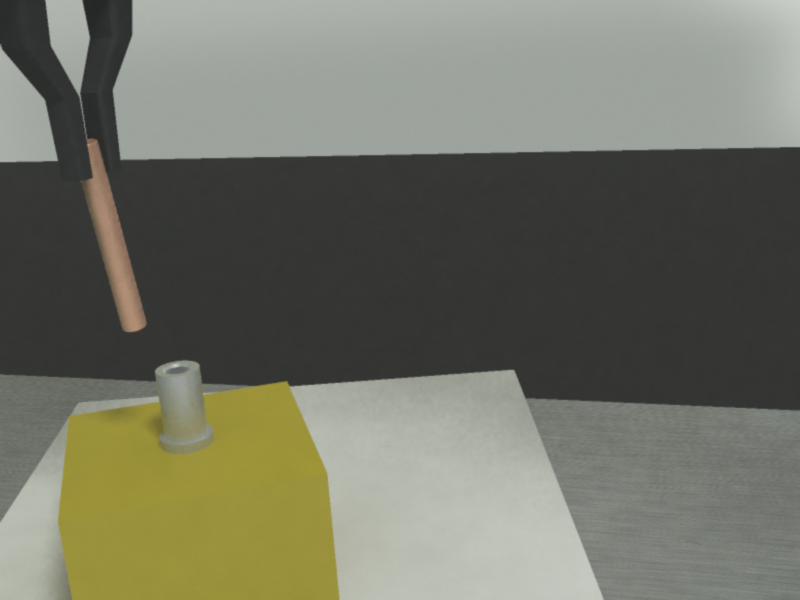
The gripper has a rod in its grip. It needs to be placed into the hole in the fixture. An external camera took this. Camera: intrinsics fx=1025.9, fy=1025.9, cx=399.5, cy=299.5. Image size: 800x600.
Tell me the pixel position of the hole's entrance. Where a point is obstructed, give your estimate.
[177, 368]

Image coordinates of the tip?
[134, 326]

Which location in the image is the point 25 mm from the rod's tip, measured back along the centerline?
[118, 266]

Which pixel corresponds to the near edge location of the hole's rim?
[178, 372]

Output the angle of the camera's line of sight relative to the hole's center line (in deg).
70

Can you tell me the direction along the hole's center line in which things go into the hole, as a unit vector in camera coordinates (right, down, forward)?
[0.07, 0.95, 0.31]

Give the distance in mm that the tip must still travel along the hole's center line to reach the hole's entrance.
20.2 mm

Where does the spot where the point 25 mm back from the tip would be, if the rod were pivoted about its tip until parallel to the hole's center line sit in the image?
[125, 262]

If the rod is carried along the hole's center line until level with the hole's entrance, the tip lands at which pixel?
[142, 376]

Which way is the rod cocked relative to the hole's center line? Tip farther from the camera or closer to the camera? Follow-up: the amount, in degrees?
6 degrees farther

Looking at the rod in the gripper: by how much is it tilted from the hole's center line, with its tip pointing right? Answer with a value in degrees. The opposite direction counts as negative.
6

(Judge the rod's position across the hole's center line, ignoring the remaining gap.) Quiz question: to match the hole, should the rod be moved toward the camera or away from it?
Away from it

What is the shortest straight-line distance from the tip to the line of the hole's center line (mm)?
13.6
